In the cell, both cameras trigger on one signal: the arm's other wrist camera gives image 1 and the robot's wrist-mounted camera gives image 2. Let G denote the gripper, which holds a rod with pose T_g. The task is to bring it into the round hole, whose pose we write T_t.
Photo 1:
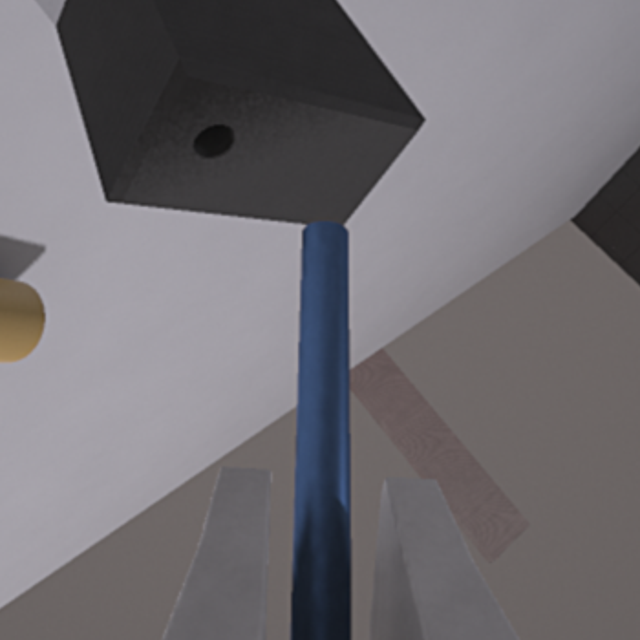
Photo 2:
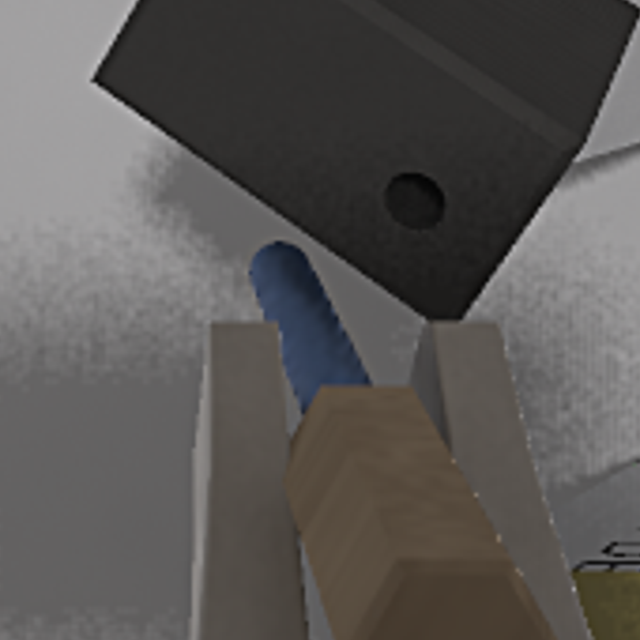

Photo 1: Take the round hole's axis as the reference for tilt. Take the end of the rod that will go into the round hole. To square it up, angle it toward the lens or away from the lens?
Away from the lens
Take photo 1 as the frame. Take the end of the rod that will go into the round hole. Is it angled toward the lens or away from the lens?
Toward the lens
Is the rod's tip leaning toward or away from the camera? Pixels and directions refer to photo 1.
It's leaning toward the camera.
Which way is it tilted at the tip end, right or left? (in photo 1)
right
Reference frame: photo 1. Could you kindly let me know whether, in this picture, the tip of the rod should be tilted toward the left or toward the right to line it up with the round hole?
The tip should be tilted toward the left.
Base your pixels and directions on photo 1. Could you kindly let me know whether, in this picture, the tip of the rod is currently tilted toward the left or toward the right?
The tip is tilted toward the right.
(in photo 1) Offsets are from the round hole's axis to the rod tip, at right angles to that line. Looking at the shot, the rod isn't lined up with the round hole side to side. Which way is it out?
Right
